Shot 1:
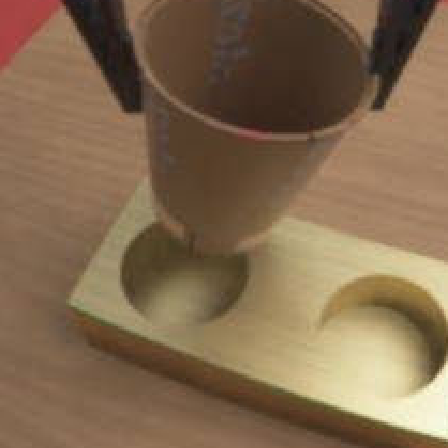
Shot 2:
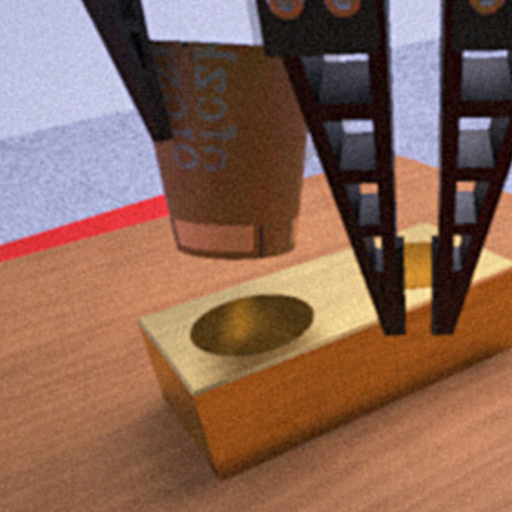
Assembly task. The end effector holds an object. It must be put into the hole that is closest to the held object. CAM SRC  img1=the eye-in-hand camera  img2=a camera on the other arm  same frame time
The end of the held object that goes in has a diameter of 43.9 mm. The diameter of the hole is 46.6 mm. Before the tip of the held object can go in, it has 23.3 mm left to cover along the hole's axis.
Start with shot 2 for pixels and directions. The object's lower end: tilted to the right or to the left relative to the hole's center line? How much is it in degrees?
Left, 9.6°

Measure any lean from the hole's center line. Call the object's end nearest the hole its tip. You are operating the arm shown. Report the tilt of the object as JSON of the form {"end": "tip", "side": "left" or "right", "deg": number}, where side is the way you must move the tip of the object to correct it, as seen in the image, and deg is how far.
{"end": "tip", "side": "right", "deg": 9.6}

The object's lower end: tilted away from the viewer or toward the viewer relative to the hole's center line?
Toward

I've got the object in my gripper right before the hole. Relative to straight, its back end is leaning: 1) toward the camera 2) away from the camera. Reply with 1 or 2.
2

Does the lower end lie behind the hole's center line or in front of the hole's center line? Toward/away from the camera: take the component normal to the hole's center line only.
Behind

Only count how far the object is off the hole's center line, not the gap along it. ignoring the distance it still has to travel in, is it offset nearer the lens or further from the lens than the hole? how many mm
further from the lens, 18.7 mm
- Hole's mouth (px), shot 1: (184, 268)
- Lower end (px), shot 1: (216, 198)
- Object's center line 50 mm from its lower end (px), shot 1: (246, 92)
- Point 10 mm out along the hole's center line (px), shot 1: (180, 254)
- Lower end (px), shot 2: (237, 245)
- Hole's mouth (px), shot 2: (252, 322)
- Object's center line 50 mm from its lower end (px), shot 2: (229, 101)
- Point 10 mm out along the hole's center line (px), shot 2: (246, 298)
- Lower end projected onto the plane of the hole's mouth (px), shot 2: (250, 300)
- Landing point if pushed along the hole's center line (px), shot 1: (220, 235)
